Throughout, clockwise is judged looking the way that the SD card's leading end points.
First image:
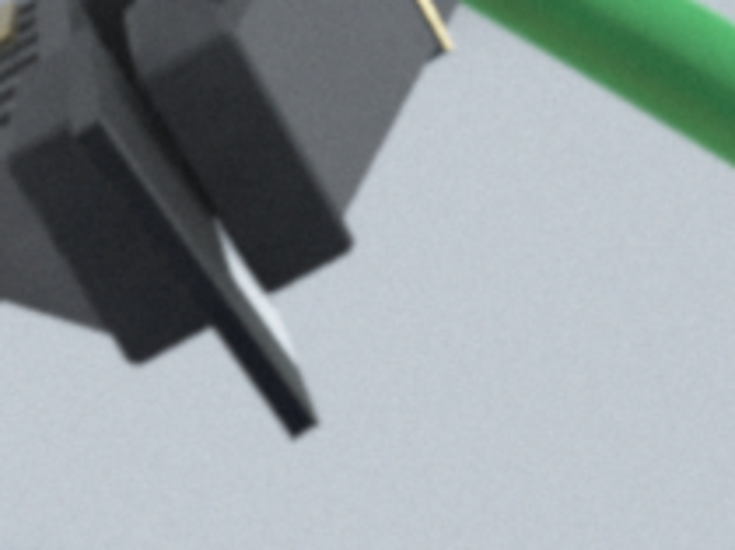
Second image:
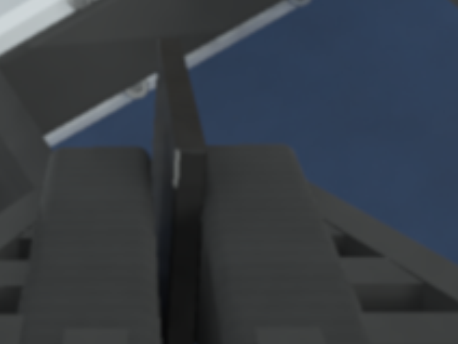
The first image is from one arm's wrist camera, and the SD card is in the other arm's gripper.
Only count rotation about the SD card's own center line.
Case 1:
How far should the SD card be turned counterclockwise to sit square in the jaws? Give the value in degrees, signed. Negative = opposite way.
+4
